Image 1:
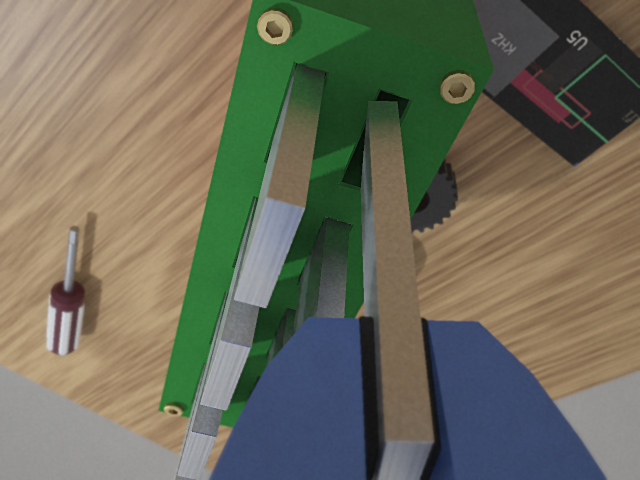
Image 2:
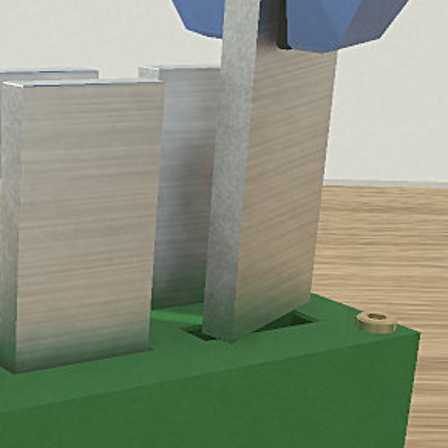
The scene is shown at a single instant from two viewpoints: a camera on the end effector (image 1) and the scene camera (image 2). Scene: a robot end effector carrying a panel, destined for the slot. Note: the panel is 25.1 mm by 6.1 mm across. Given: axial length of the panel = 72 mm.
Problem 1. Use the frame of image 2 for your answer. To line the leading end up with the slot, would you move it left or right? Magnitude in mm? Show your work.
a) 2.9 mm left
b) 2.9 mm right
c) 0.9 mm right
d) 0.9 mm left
Leading end at (257, 317), slot at (251, 324)
Gap along the axis ≈ 1.5 mm
Pushed straight in, it lands at (256, 325)
Its miss has a component of 5.4 px right
Scale that way ≈ 5.72 px/mm
Offset = 5.4 / 5.72 = 0.9 mm
Answer: d

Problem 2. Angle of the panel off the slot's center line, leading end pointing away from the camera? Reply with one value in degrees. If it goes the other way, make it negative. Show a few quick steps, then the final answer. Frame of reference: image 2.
If it were straight, the panel would be seen about 73° from end-on
It's seen about 67° from end-on
Its tail end leans 73 - 67 = 6° towards the camera, so its leading end points away from the camera
Answer: 6

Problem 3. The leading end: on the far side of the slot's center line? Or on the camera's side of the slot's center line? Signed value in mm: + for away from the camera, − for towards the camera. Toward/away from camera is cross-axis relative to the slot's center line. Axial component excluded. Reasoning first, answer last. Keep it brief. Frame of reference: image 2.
Image 2: leading end at (257, 317), slot at (251, 324)
Image 1: leading end at (377, 148), slot at (373, 144)
Let g be the gap along the axis, d the offset away from image 2's camera, and s the offset to the right in image 2
s ≈ 0.9 mm
In image 2 it looks 1.3 mm out along the axis: 0.95 g + 0.3 d = 1.3
In image 1 it looks 0.7 mm out along the axis: 0.55 g - 0.74 d - 0.39 s = 0.7
Solving: g = 1.5 mm, d = -0.3 mm
Answer: -0.3

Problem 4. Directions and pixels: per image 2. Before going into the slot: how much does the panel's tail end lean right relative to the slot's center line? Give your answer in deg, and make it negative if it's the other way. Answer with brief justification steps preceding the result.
Leading end at (257, 317)
30 mm back along its center line: (272, 152)
If it were straight, that would be at (273, 148)
The difference has a component of 0.9 px left
At about 6.08 px/mm, that's 0.9 / 6.08 = 0.1 mm
Its tail end leans asin(0.1 / 30) = 0° that way
Answer: 0

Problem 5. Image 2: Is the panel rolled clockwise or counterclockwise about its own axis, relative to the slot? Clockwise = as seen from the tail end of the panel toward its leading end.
counterclockwise

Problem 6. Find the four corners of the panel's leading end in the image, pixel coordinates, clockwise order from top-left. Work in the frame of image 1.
(367, 100), (397, 100), (386, 189), (360, 188)

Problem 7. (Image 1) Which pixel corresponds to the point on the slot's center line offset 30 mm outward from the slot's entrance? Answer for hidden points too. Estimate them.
(371, 234)

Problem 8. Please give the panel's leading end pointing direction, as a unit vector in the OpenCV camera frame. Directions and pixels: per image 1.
[0.02, -0.75, 0.66]

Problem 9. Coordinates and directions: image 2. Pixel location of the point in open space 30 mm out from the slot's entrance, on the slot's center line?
(267, 156)

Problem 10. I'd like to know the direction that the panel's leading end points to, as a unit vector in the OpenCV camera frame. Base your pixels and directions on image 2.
[0.00, 0.91, 0.41]

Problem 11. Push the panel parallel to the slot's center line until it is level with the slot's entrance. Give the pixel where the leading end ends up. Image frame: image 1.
(377, 144)

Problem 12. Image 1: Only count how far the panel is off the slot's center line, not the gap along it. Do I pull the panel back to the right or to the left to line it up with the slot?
left

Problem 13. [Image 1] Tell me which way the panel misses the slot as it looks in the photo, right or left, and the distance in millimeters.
Right, 1.0 millimeters
